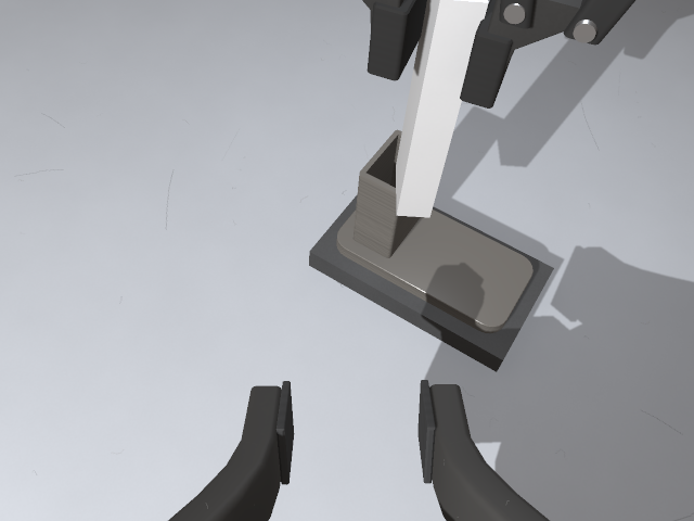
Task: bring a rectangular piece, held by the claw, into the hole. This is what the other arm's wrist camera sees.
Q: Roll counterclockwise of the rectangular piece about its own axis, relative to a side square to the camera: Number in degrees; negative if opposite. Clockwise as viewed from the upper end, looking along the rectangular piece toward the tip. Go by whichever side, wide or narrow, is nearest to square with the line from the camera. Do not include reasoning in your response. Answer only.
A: 11

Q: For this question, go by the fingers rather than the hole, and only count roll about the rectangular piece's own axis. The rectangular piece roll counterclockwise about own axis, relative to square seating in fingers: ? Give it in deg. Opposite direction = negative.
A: 19

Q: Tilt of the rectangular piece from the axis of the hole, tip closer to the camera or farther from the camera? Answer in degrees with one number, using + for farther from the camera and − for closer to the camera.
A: 0

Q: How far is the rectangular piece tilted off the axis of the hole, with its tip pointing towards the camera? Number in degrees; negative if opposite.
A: 0

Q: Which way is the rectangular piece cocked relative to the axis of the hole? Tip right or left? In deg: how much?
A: 1 degree left

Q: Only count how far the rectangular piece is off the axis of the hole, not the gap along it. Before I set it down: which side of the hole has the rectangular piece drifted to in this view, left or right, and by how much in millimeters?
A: Right, 6.7 millimeters

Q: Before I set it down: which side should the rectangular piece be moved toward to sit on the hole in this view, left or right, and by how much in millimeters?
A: Left, 6.7 millimeters

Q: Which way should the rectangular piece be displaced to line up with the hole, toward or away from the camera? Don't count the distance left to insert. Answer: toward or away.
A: away

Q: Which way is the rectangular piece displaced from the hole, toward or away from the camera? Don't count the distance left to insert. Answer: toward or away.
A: toward

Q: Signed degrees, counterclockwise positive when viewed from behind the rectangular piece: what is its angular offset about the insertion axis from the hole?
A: +31

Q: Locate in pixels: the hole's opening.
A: (398, 160)

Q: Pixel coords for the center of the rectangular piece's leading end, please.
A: (412, 191)

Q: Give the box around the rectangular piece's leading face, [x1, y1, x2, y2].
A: [395, 167, 429, 217]

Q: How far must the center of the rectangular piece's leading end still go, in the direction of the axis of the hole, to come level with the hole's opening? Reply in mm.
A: 12.1 mm

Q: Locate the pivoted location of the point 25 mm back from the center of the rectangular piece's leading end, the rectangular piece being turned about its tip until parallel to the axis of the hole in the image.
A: (423, 138)

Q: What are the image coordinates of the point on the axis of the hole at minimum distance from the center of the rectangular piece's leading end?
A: (402, 137)

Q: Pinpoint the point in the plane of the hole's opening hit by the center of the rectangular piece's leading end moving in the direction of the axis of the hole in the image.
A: (407, 214)
